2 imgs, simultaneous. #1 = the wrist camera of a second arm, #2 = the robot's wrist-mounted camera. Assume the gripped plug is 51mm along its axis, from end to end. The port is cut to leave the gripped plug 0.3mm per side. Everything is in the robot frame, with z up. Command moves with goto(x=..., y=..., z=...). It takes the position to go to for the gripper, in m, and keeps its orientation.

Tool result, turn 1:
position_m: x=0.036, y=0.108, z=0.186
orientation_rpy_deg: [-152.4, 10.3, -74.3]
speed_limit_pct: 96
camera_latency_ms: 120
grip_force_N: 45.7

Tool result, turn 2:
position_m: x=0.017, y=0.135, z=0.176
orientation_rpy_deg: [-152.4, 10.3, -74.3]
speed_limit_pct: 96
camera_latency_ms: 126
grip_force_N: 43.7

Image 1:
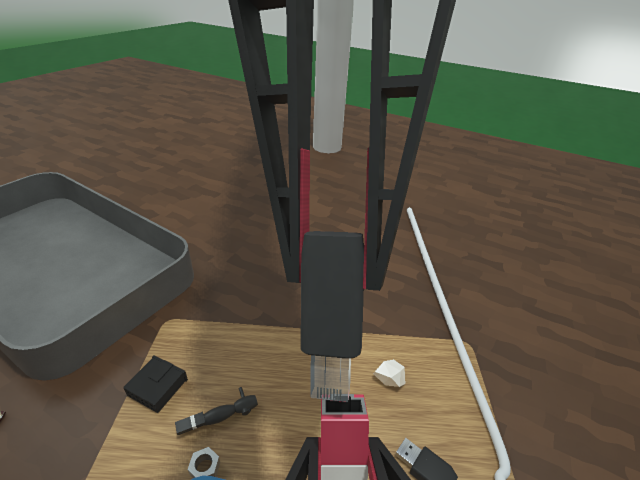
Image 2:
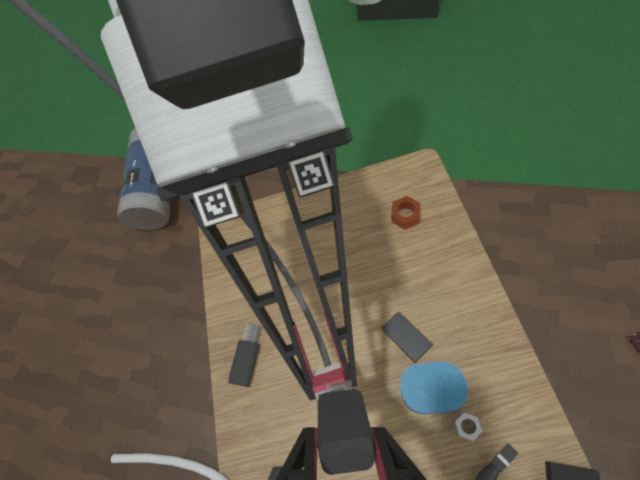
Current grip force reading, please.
43.7 N
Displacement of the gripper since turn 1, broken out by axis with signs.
x=-0.019, y=0.027, z=-0.010
